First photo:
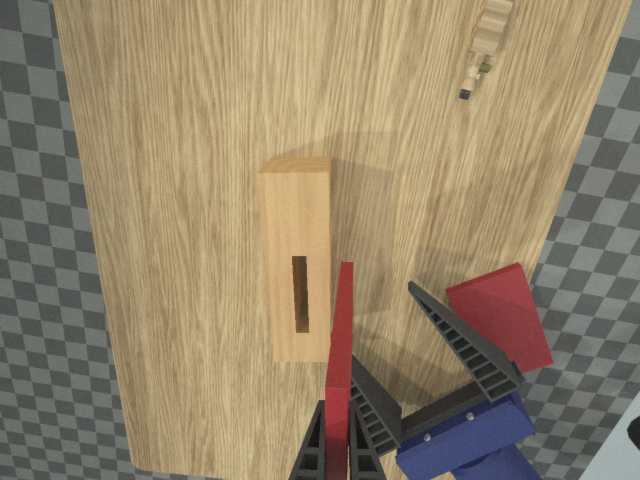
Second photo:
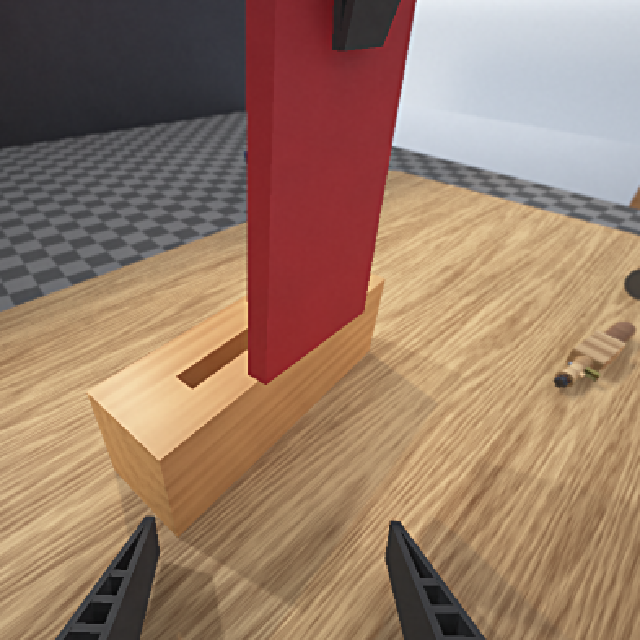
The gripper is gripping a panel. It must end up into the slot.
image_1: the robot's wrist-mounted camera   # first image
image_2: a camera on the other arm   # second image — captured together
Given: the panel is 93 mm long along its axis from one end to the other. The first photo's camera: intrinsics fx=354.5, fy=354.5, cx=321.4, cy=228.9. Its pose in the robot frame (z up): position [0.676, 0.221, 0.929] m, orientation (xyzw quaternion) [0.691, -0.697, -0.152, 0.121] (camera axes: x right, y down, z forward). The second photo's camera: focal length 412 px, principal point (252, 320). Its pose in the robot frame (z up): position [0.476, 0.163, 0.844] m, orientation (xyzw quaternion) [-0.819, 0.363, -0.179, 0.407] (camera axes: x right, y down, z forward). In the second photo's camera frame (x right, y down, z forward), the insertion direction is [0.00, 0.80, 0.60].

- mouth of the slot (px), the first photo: (300, 296)
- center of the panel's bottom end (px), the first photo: (346, 305)
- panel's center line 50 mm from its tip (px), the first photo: (342, 364)
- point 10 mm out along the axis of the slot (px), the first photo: (299, 306)
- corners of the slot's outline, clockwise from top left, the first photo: (291, 256), (306, 256), (309, 333), (295, 332)
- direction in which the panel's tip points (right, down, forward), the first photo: [0.10, -0.31, 0.95]
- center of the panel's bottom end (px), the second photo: (312, 340)
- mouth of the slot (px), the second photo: (241, 342)
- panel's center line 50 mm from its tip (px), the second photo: (328, 175)
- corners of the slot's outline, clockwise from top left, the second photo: (175, 376), (279, 306), (296, 314), (192, 389)
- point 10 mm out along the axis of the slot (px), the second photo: (240, 321)
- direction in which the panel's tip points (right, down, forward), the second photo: [0.00, 0.85, 0.53]
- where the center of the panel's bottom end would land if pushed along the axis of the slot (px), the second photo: (308, 372)
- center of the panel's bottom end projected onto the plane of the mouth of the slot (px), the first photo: (346, 291)

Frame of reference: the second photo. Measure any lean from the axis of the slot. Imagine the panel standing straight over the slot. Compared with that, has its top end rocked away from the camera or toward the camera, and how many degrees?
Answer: Away from the camera, 5.5 degrees.

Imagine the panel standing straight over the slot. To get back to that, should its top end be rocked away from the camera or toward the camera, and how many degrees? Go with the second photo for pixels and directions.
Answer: Toward the camera, 5.5 degrees.

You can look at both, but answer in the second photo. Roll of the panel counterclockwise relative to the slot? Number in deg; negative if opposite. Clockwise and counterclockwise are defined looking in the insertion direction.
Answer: 0.0

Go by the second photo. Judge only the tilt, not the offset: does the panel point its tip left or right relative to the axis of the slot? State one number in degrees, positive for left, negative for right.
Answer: 0.0

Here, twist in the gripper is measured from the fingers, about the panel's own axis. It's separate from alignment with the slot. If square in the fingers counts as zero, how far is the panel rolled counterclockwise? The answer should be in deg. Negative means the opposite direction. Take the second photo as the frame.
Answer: -0.1

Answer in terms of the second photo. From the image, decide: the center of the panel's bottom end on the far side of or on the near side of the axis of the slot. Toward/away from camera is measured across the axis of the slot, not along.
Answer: near side

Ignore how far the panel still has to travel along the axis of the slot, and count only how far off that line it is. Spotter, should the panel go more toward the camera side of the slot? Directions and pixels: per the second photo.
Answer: No

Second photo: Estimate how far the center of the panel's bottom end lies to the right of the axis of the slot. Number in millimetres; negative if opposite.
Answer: 23.8

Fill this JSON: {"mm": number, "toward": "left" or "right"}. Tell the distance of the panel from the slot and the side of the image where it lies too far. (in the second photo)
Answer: {"mm": 23.8, "toward": "right"}

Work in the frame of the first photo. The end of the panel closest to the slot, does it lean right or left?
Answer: It leans right.

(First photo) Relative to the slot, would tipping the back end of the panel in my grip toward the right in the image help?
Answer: Yes

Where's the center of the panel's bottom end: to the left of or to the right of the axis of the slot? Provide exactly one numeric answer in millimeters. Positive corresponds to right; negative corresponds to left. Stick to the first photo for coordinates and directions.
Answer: 27.0

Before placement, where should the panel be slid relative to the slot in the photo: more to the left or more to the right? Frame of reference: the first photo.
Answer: It should be slid more to the left.
